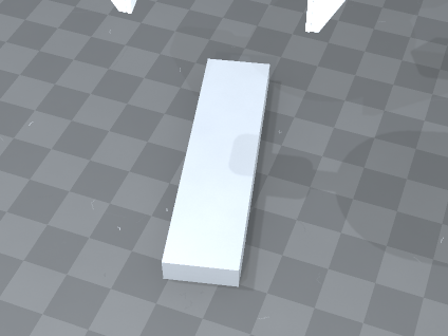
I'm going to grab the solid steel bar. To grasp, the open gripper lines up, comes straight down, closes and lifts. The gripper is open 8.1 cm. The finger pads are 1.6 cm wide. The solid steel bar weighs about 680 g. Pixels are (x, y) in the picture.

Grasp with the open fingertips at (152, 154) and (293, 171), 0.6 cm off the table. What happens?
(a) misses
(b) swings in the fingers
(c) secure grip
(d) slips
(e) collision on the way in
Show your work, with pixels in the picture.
Way in: clear.
The fingers overlap it by 0.8 cm from their tips.
Width at the pads: 3.8 cm
Once gripped, the pads press on it head-on.
Weight: about 680 g
Center of mass: (221, 161), 0.1 cm horizontally from the middle of where it's gripped
The pads can hold that.
Answer: c
